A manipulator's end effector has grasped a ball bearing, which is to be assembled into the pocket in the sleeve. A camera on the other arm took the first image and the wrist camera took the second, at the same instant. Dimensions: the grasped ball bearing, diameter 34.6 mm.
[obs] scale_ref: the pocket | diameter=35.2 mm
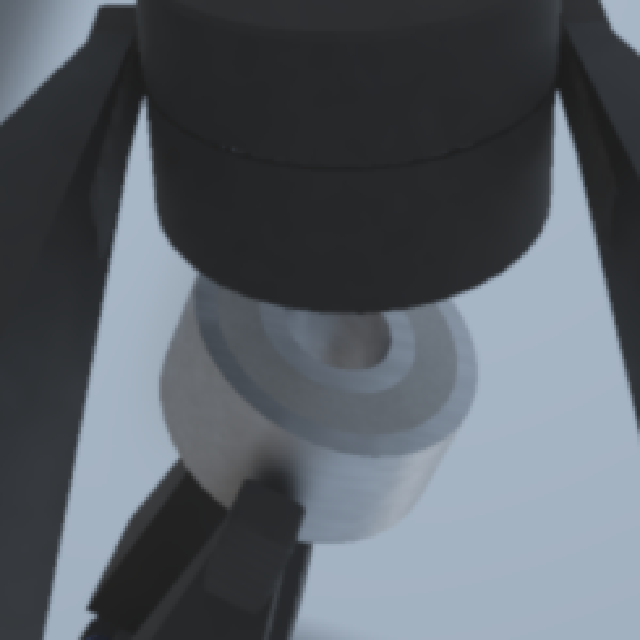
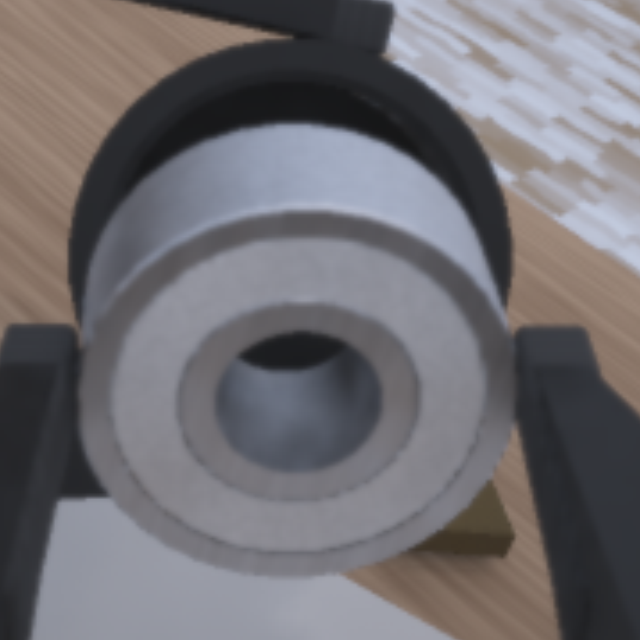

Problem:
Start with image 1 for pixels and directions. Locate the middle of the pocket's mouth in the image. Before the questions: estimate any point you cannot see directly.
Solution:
(352, 180)

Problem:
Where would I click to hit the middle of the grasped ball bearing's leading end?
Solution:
(338, 323)

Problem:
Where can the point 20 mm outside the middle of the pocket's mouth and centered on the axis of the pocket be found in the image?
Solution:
(356, 325)

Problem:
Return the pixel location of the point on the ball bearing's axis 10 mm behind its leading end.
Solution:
(310, 381)

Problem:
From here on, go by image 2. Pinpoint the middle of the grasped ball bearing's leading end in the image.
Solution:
(287, 307)

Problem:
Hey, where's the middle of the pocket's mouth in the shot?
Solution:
(291, 260)

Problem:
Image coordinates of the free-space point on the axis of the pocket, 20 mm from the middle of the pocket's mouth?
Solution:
(305, 289)

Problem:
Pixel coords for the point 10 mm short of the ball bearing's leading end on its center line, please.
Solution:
(294, 370)

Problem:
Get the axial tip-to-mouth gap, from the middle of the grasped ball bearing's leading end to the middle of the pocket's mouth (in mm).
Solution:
19

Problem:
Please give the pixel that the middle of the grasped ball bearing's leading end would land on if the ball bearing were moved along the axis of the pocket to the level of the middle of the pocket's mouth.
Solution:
(276, 278)

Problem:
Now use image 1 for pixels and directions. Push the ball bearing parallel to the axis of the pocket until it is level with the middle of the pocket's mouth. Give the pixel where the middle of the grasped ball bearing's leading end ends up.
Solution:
(333, 186)

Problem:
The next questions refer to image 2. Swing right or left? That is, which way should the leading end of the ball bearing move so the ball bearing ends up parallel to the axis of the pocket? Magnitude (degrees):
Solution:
0°

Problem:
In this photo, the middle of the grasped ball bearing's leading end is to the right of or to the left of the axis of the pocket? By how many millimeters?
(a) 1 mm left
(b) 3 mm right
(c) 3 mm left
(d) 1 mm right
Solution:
a

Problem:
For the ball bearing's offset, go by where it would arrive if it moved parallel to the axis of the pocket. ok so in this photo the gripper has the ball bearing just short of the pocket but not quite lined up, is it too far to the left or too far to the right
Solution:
too far to the left

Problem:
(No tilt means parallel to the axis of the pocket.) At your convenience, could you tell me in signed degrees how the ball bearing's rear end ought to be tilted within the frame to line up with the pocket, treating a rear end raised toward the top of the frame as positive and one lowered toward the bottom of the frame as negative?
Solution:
+21°

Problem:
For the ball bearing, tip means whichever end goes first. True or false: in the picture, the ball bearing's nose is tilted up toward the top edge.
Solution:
True

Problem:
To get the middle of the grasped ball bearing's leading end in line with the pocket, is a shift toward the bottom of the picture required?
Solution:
No

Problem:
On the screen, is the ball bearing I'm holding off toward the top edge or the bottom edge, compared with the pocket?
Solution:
bottom
